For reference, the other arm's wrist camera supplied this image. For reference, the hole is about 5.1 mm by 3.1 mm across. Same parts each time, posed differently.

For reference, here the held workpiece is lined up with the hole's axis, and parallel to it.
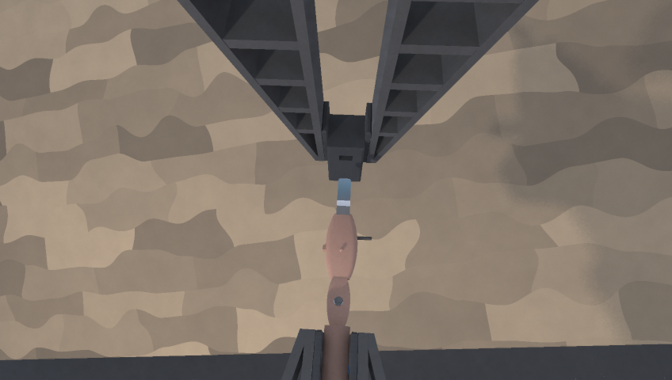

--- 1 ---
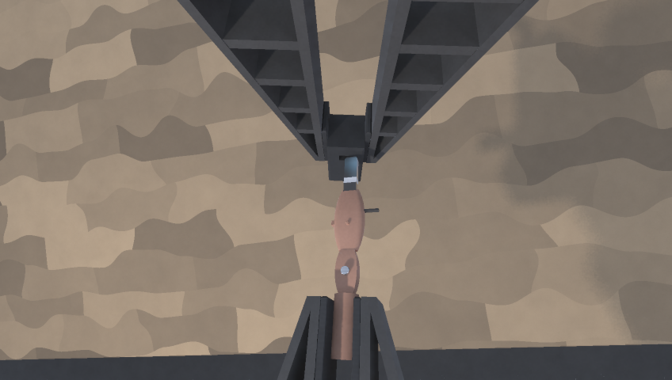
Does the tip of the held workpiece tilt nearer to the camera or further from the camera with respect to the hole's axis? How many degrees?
Nearer, 0.2°

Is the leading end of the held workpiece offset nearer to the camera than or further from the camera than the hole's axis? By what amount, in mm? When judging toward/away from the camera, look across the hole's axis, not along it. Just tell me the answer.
Nearer, 1.8 mm
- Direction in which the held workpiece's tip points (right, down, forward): [0.06, -0.88, 0.48]

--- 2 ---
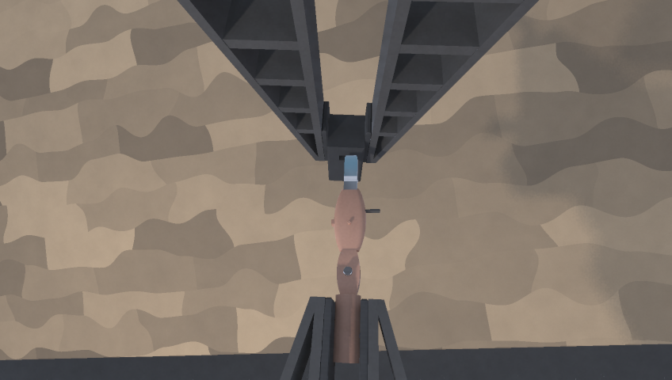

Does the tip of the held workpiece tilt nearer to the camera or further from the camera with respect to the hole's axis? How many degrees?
Further, 0.1°

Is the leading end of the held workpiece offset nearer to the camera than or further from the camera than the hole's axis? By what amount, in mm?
Nearer, 3.5 mm
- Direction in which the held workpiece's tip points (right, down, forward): [0.04, -0.87, 0.48]
